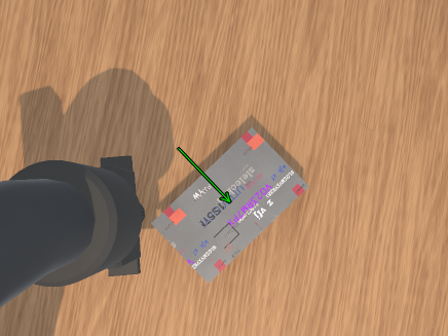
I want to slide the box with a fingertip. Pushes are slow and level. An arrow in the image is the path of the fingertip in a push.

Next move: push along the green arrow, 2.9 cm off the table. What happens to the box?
It slides along with almost no turn.
